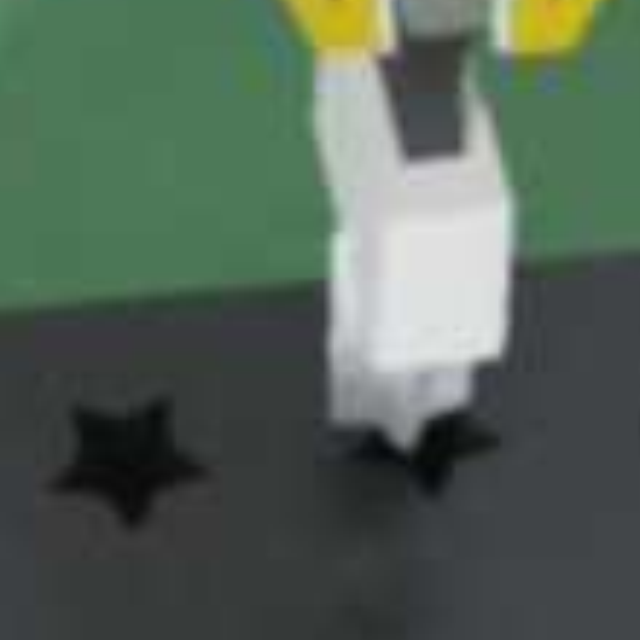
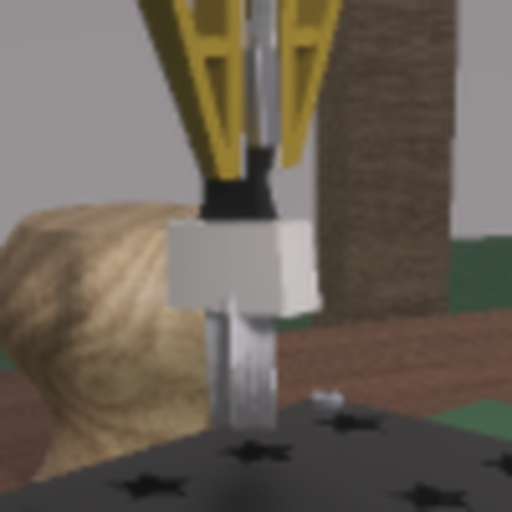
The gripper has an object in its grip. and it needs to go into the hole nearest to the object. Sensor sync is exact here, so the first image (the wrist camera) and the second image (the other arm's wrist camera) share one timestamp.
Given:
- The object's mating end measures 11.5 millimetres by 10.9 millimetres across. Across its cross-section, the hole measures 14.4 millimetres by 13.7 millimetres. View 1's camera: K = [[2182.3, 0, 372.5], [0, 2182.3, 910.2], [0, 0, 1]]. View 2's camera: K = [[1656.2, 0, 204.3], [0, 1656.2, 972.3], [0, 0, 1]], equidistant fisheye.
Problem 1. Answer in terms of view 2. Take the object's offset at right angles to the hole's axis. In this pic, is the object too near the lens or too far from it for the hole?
Too near
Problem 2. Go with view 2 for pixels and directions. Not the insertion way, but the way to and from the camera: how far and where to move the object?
2.2 mm farther from the camera
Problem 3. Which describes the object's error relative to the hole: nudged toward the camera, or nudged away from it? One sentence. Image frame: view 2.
It's nudged toward the camera.
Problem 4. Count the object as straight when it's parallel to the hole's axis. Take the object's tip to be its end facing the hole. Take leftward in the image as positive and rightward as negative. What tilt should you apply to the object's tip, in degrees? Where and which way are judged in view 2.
3°
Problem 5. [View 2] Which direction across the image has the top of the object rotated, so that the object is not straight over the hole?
Left
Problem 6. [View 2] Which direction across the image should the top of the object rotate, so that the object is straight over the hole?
Right
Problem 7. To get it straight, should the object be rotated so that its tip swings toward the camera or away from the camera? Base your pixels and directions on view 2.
Away from the camera
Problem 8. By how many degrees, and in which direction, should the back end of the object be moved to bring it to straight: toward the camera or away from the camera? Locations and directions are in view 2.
3°, toward the camera
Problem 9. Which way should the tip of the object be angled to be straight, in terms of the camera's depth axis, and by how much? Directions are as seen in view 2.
Away from the camera, 3°
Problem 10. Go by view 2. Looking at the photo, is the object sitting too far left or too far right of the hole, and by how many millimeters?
Too far left, 1.9 mm
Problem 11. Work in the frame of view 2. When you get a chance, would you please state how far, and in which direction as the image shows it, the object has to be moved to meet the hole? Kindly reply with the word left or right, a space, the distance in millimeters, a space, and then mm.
right 1.9 mm
